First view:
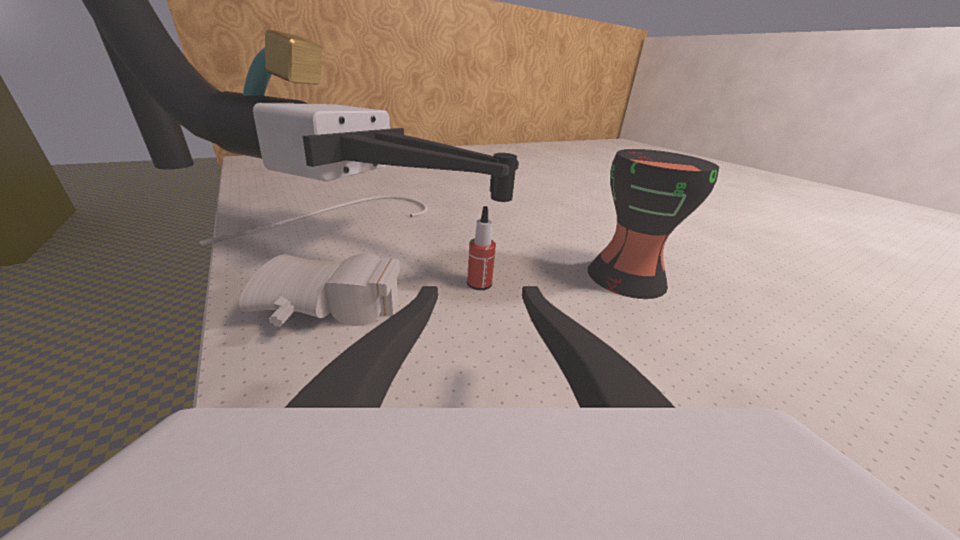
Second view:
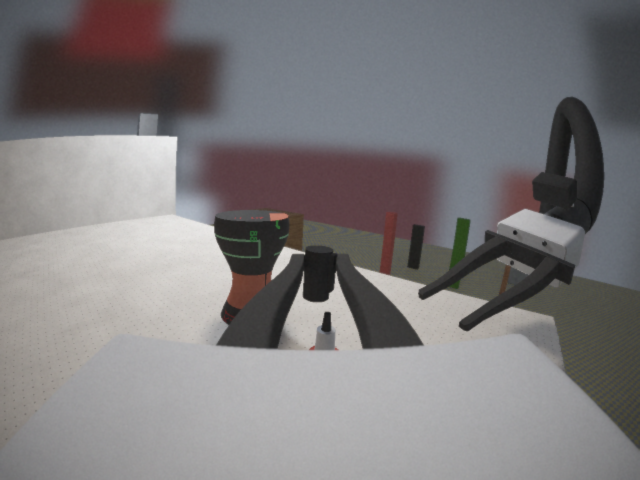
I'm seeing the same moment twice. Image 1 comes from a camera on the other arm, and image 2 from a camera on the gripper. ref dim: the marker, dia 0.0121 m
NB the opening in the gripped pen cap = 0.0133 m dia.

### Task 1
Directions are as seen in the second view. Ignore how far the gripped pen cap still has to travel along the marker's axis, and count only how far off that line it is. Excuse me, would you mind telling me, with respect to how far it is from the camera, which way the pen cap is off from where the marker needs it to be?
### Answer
Too far from the camera
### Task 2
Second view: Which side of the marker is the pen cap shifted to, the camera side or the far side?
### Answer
The far side, 8.3 mm.
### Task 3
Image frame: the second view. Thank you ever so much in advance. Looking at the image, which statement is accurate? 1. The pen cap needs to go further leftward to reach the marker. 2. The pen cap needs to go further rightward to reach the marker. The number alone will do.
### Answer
2
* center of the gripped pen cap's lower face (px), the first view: (501, 198)
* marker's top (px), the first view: (485, 206)
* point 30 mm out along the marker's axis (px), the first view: (489, 162)
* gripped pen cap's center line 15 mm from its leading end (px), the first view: (503, 176)
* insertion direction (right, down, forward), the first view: [-0.07, 0.86, 0.51]
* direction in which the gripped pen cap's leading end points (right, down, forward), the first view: [-0.06, 0.85, 0.52]
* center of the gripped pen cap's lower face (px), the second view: (315, 297)
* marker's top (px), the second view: (327, 312)
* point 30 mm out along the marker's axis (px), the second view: (331, 261)
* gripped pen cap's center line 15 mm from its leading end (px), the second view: (317, 272)
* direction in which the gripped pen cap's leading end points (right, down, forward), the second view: [-0.07, 0.97, 0.23]
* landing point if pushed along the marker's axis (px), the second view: (315, 305)
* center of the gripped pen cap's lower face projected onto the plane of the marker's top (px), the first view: (500, 206)
